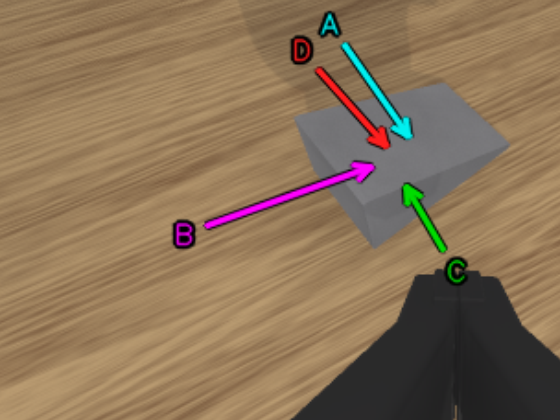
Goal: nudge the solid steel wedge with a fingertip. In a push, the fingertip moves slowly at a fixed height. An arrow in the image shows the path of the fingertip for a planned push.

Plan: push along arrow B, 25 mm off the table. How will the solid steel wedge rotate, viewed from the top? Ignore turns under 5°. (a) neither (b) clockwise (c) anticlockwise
c

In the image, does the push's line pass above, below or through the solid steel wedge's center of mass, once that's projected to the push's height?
Below it

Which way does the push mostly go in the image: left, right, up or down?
right

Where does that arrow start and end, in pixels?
From [207, 225] to [370, 167]
